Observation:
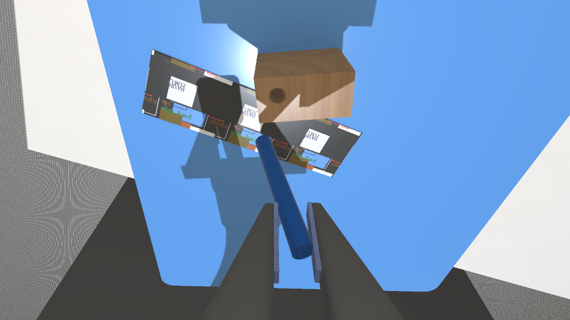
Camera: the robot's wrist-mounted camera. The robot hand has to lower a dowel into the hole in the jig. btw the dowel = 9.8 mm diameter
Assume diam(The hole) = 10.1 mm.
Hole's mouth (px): (277, 96)
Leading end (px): (263, 141)
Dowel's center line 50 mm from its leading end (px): (283, 196)
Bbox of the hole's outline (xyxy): [269, 88, 285, 103]
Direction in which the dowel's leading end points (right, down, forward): [-0.26, -0.59, 0.76]
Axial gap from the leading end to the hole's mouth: 17.5 mm
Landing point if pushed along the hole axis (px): (263, 127)
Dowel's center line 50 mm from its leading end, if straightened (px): (260, 196)
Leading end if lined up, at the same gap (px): (277, 108)

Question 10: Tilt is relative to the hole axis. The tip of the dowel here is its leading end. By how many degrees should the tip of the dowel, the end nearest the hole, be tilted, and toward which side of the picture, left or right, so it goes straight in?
13.0° to the right

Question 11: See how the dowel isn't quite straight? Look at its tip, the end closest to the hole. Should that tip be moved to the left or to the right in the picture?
Right

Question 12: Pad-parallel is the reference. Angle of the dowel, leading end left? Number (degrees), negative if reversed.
13.0

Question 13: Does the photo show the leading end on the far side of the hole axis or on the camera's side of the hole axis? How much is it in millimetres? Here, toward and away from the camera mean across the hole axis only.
Far side, 23.0 mm

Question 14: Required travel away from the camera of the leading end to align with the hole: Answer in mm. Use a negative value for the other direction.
-23.0
